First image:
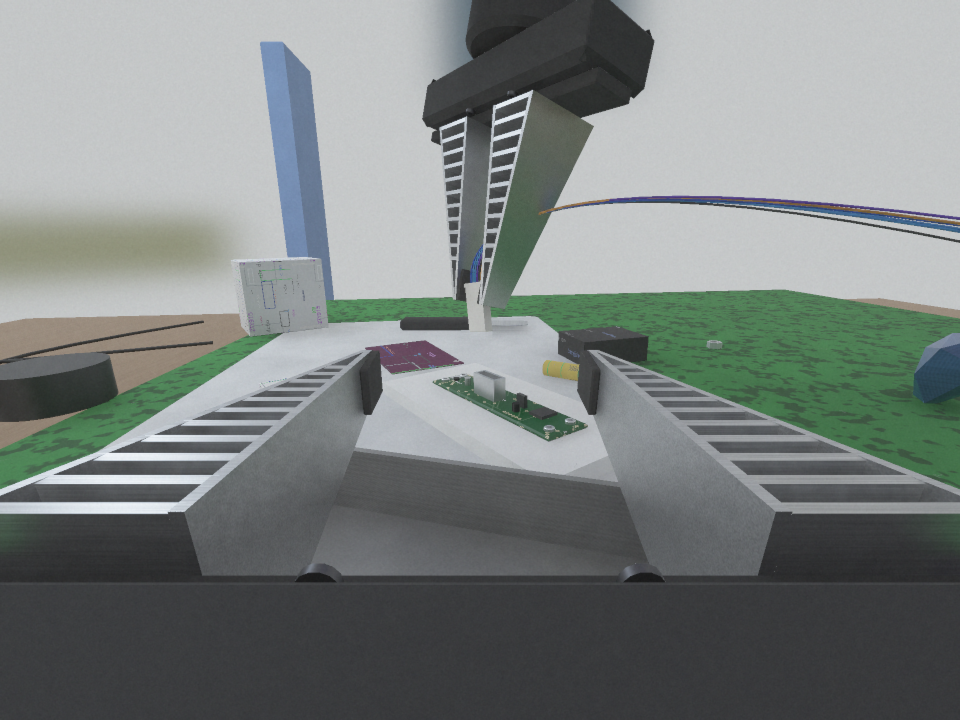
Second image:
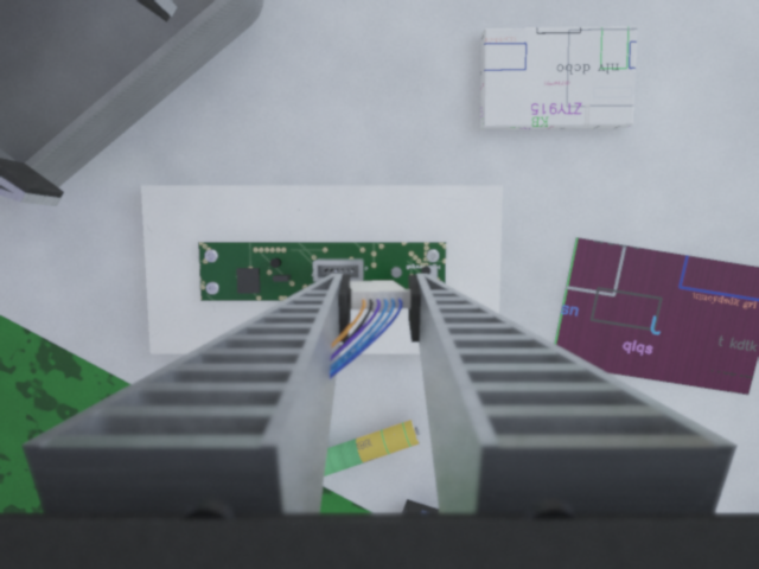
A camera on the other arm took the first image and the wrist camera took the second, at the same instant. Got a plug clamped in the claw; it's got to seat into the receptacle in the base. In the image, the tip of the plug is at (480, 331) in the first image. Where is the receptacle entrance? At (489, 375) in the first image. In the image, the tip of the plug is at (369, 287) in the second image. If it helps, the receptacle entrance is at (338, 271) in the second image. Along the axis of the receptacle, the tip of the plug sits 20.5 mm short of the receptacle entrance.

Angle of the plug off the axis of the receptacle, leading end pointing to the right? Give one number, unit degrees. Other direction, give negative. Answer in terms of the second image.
-8

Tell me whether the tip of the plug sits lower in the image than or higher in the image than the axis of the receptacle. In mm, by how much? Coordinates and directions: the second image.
lower, 3.7 mm

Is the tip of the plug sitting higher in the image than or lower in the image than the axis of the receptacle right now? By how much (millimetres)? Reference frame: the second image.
lower, 3.7 mm

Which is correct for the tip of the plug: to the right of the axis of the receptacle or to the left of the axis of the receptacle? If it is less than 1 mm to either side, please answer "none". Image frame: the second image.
right
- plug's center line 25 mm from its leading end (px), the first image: (476, 283)
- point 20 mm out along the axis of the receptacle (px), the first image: (488, 337)
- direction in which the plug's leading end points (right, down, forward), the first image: [0.09, 0.99, 0.14]
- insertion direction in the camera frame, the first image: [0.02, 0.96, 0.27]
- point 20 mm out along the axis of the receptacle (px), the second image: (332, 276)
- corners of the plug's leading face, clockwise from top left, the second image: (346, 281), (392, 280), (392, 294), (346, 295)
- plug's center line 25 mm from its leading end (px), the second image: (381, 299)
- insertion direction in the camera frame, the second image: [0.00, -0.11, 0.99]
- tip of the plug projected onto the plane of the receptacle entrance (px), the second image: (370, 281)
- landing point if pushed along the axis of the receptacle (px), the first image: (481, 368)

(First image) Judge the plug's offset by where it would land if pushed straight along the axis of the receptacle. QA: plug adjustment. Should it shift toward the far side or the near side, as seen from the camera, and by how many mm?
Near side, 12.0 mm

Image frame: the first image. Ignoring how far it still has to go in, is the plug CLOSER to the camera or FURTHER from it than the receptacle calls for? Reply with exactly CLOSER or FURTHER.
FURTHER
